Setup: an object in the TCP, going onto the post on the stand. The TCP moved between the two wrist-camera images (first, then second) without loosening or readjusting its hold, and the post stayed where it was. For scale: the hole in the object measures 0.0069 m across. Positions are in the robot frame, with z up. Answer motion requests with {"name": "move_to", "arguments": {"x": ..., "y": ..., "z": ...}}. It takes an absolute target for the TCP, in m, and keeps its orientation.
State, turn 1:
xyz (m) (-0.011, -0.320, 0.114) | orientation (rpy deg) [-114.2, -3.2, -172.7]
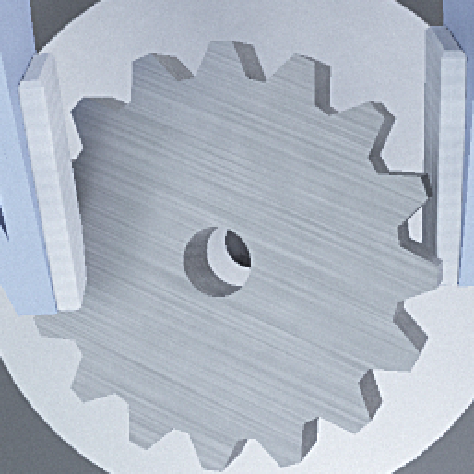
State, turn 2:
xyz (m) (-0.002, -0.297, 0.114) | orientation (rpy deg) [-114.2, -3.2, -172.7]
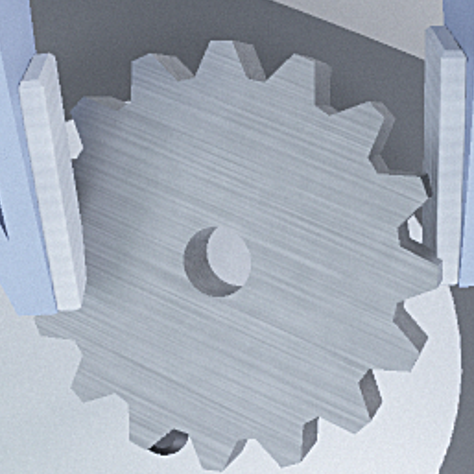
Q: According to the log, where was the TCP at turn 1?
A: (-0.011, -0.320, 0.114)
